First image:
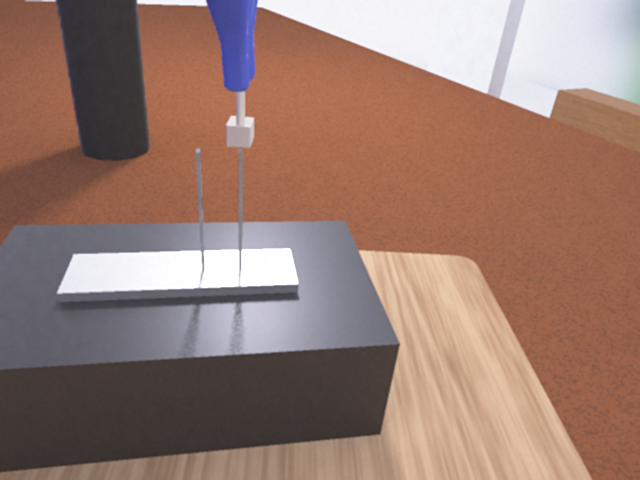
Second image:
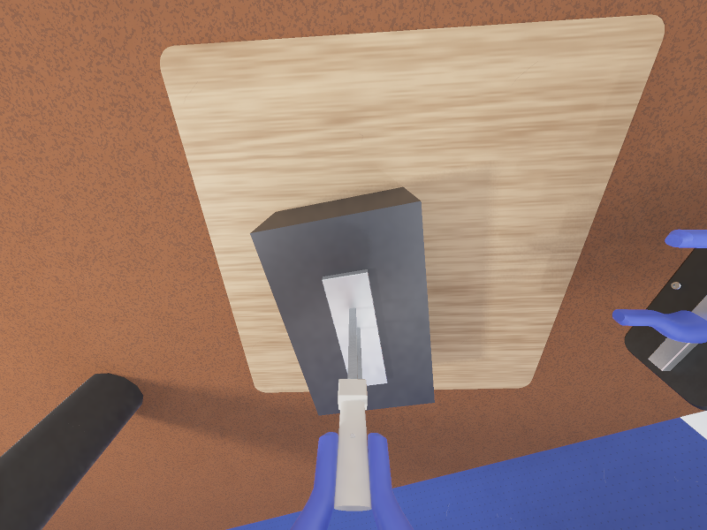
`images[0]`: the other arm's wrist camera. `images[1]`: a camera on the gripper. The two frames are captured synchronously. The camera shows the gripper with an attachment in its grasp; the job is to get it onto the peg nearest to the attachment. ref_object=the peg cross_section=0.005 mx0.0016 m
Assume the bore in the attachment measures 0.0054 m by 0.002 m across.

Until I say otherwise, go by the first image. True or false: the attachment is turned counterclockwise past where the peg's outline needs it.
False
